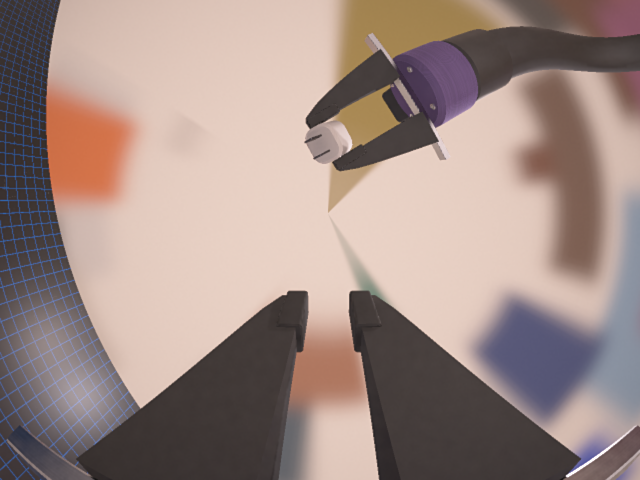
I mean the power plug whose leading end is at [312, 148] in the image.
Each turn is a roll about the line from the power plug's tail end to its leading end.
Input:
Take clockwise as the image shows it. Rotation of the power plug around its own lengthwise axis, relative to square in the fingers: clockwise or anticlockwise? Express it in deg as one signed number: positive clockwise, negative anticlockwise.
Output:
+5.0
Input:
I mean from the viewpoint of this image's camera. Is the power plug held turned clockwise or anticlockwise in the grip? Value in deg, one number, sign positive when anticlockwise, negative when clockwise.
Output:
-5.0
